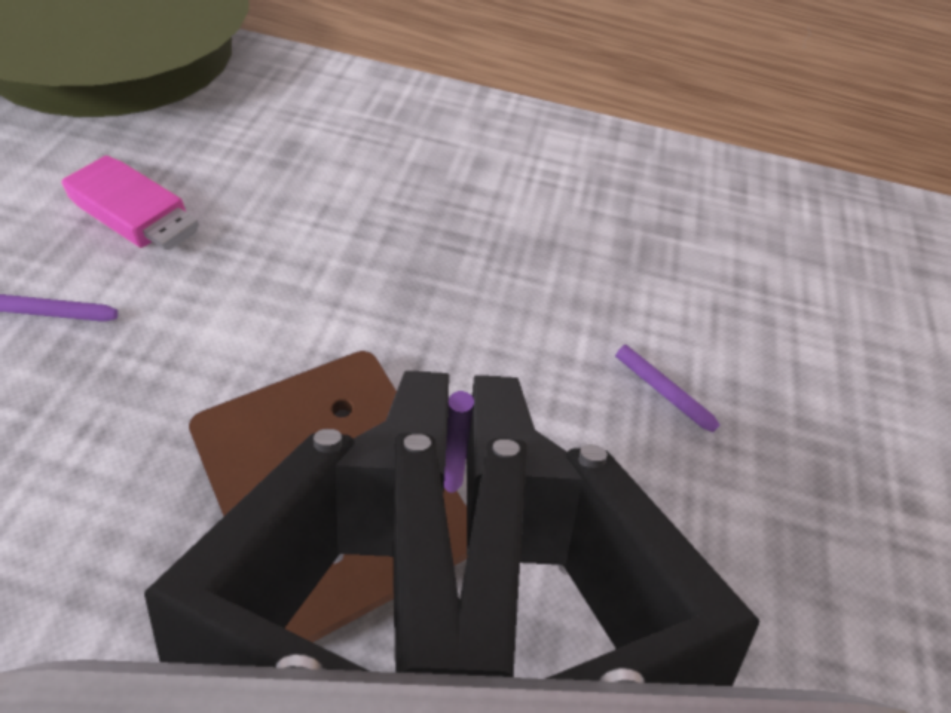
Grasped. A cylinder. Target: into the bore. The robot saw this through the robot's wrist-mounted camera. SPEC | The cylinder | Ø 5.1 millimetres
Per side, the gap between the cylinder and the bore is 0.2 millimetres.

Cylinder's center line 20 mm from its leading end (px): (456, 443)
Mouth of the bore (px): (342, 408)
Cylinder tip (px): (451, 486)
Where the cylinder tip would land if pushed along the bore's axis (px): (449, 498)
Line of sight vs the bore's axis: 32.4°
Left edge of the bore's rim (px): (331, 408)
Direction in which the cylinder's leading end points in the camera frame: [-0.08, 0.62, 0.78]
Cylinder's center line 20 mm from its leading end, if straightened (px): (458, 445)
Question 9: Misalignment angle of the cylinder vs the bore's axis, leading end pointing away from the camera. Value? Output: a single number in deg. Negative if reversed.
-1.8
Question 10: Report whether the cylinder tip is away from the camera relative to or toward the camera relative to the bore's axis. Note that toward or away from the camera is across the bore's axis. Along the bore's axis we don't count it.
Toward
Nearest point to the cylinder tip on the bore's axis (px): (340, 394)
